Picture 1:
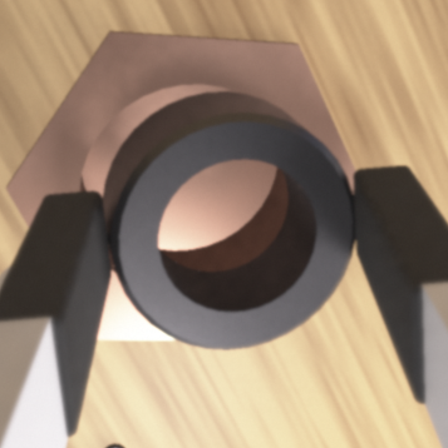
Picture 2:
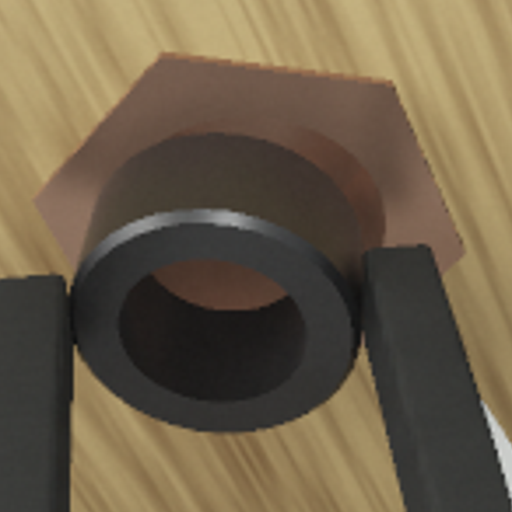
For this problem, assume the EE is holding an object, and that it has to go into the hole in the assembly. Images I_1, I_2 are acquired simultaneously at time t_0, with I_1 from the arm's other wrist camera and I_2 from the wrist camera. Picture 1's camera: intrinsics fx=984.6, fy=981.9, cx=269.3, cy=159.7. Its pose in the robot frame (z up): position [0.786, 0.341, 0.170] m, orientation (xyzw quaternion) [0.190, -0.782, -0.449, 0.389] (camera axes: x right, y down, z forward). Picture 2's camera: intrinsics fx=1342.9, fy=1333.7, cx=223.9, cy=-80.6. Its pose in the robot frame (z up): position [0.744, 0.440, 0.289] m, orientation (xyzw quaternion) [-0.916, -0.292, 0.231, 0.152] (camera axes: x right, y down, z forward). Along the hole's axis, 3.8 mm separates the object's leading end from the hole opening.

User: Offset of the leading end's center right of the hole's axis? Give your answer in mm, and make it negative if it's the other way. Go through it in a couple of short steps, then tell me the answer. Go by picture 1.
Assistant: Leading end at (217, 203), hole at (194, 195)
Gap along the axis ≈ 3.8 mm
Pushed straight in, it lands at (214, 195)
Its miss has a component of 18.4 px right
Scale that way ≈ 6.51 px/mm
Offset = 18.4 / 6.51 = 2.8 mm
Answer: 2.8
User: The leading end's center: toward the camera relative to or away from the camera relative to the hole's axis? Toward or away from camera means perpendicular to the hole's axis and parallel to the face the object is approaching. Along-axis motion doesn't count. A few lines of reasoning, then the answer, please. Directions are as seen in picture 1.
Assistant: Picture 1: leading end at (217, 203), hole at (194, 195)
Picture 2: leading end at (225, 244), hole at (249, 227)
Let g be the gap along the axis, d the offset away from picture 1's camera, and s the offset to the right in picture 1
s ≈ 2.8 mm
In picture 1 it looks 2.3 mm out along the axis: 0.32 g + 0.95 d - 0.03 s = 2.3
In picture 2 it looks 2.2 mm out along the axis: 0.64 g - 0.73 d + 0.23 s = 2.2
Solving: g = 3.8 mm, d = 1.2 mm
Answer: Away
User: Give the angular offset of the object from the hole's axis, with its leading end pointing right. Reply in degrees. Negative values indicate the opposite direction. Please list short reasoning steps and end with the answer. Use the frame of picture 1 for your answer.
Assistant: Leading end at (217, 203)
10 mm back along its center line: (230, 224)
If it were straight, that would be at (226, 225)
The difference has a component of 4.3 px right
At about 7.1 px/mm, that's 4.3 / 7.1 = 0.6 mm
Its tail end leans asin(0.6 / 10) = 3° that way, so its leading end points left
Answer: -3
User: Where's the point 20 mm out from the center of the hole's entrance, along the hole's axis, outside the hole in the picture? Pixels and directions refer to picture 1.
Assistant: (210, 239)
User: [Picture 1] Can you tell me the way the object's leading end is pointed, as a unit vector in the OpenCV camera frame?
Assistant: [-0.24, -0.26, 0.94]
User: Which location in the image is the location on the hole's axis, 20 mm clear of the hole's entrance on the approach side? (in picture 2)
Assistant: (246, 340)
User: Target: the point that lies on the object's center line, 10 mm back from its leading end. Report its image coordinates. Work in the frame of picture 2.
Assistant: (216, 299)
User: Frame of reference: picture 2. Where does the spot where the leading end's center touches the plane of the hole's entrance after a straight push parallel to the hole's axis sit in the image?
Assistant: (226, 225)
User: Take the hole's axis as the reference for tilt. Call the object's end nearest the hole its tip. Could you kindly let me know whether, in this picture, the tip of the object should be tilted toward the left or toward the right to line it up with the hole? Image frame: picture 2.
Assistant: The tip should be tilted toward the left.
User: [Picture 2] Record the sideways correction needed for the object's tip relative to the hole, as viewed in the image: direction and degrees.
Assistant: Left, 4°
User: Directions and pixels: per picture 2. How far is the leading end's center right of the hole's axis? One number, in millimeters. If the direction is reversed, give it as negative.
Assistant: -3.1
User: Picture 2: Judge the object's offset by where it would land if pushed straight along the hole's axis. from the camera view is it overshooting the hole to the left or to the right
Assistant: to the left
